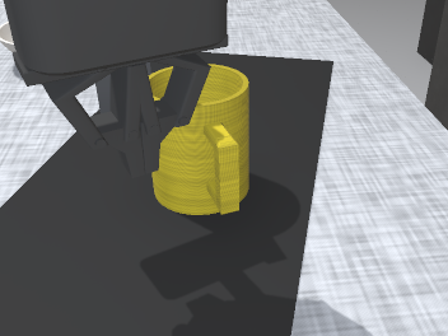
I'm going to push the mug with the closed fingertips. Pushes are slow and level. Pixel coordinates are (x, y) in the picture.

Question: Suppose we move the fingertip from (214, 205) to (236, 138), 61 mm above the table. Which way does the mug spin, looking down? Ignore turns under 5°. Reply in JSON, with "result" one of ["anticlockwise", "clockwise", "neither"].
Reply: {"result": "anticlockwise"}

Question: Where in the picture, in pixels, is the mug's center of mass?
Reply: (202, 148)

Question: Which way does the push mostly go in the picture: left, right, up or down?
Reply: up
